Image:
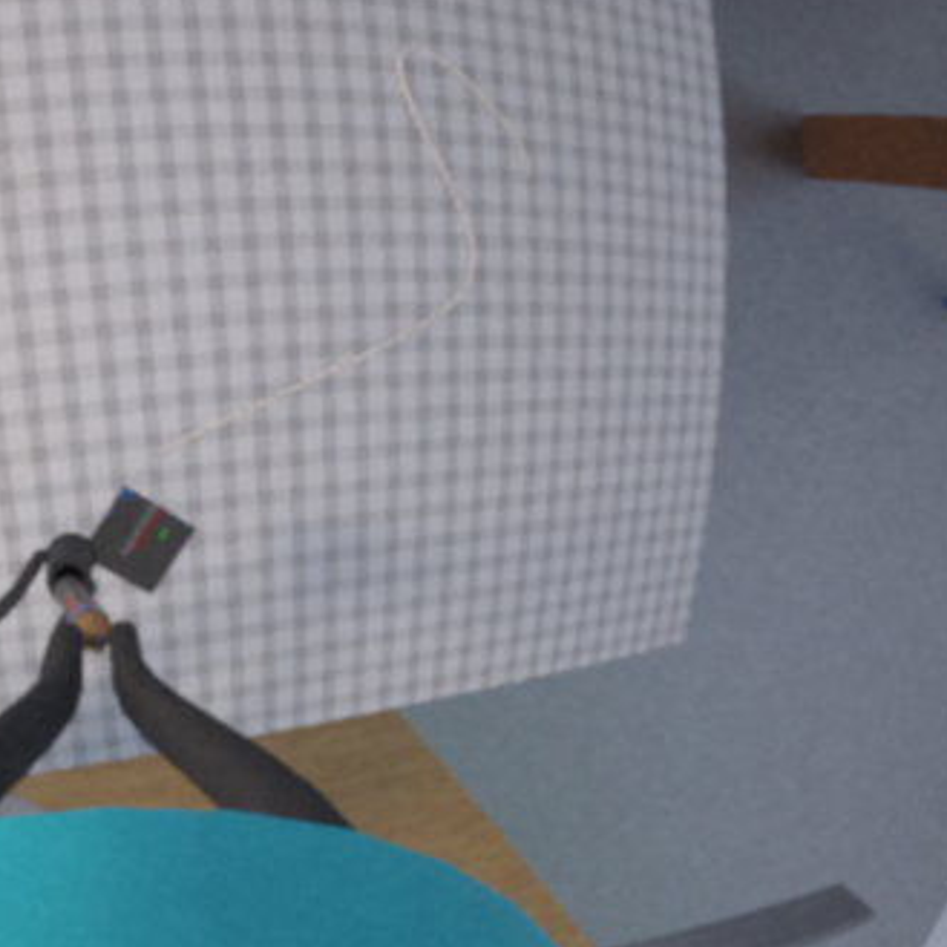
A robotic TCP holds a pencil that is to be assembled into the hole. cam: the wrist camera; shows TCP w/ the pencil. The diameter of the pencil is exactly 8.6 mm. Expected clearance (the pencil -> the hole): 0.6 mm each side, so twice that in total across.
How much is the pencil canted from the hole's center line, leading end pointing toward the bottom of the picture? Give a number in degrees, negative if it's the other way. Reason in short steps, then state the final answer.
Leading end at [68, 591]
50 mm back along its center line: [78, 607]
If it were straight, that would be at [64, 643]
The difference has a component of 34.8 px toward the top of the picture
At about 3.92 px/mm, that's 34.8 / 3.92 = 8.9 mm
Its back end leans asin(8.9 / 50) = 10° that way, so its leading end points toward the bottom of the picture
=> 10
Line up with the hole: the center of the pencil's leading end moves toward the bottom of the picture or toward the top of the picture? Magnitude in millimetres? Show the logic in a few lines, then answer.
Leading end at [68, 591], hole at [69, 579]
Gap along the axis ≈ 8.9 mm
Pushed straight in, it lands at [69, 584]
Its miss has a component of 4.8 px toward the bottom of the picture
Scale that way ≈ 3.1 px/mm
Offset = 4.8 / 3.1 = 1.5 mm
=> Up, 1.5 mm
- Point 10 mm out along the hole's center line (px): [68, 587]
